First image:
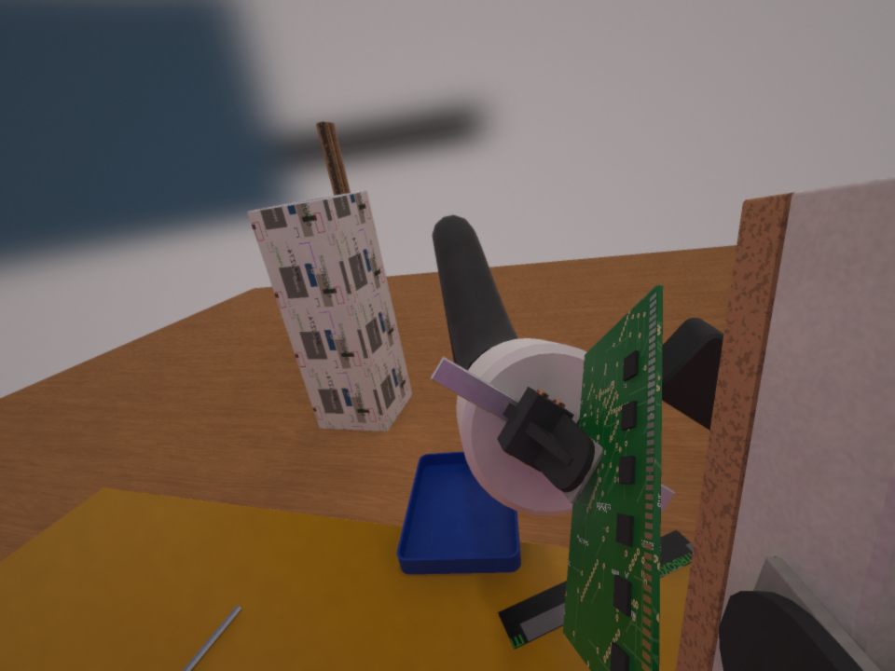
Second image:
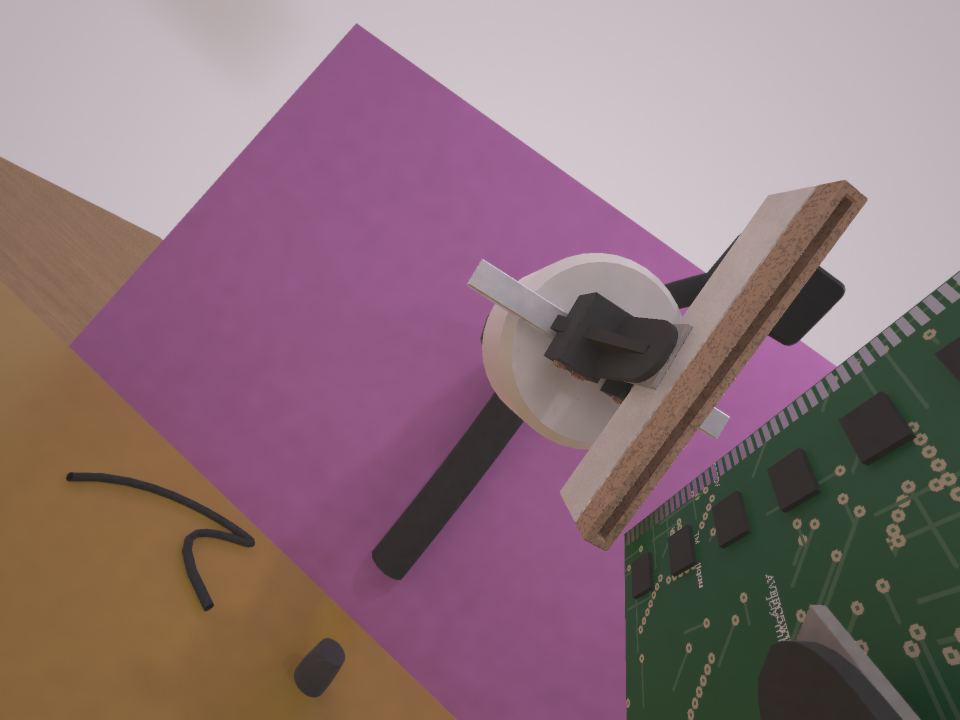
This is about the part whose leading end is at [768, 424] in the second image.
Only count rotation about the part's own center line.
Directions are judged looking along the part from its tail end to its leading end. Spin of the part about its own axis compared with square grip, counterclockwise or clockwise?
Clockwise
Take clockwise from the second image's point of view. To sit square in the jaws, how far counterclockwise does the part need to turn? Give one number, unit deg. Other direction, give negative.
17
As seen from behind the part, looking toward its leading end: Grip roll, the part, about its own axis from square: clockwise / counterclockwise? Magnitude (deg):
17 deg clockwise
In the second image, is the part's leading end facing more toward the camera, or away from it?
Away
